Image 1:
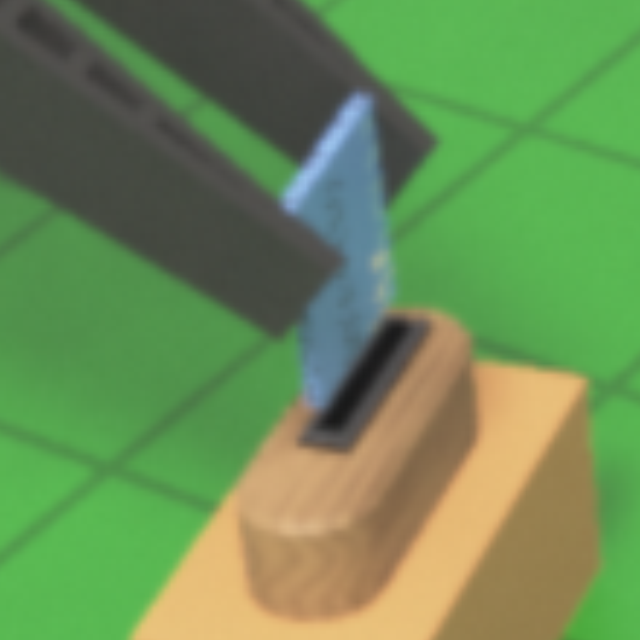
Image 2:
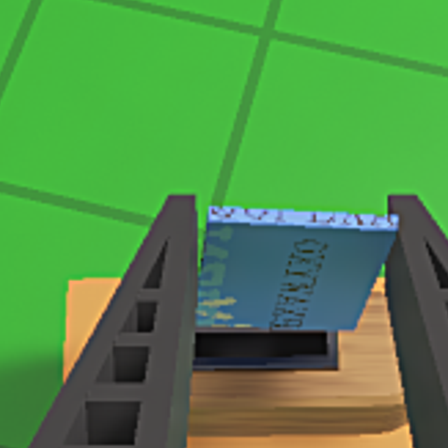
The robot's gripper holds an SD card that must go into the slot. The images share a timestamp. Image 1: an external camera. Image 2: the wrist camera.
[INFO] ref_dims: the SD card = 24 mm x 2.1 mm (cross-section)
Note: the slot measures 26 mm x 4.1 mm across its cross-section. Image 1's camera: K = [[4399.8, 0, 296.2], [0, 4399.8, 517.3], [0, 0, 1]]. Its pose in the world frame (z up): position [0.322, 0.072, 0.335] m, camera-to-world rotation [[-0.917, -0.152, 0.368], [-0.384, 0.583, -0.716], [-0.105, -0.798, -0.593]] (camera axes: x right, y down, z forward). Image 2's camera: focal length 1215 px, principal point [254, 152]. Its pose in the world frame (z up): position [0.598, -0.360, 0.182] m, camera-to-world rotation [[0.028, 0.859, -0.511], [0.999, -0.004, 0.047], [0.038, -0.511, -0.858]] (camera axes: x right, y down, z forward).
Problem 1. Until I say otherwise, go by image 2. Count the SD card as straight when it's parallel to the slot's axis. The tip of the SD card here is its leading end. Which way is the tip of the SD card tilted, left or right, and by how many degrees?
Left, 4 degrees
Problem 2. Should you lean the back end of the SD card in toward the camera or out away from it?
toward
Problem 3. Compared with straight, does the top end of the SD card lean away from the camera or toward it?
away
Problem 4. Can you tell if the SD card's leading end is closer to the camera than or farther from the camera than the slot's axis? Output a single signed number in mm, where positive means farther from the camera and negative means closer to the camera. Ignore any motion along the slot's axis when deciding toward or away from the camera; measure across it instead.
1.2
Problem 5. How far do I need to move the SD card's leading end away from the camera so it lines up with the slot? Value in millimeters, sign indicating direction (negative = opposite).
-1.2
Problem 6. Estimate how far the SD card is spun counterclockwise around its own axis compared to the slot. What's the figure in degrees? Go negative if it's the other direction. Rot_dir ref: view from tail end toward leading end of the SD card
-2
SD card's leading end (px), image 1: [351, 350]
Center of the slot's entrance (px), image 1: [365, 375]
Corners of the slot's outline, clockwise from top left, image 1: [387, 318], [416, 322], [342, 434], [313, 429]
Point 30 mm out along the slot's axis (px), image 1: [342, 181]
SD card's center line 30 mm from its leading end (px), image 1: [326, 162]
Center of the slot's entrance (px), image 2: [242, 344]
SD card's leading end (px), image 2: [273, 322]
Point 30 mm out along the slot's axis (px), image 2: [249, 258]
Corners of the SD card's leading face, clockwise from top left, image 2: [193, 312], [353, 319], [354, 332], [192, 325]
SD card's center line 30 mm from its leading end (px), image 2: [302, 225]
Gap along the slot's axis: 7.0 mm
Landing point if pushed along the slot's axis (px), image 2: [271, 340]
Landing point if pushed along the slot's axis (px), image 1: [357, 394]
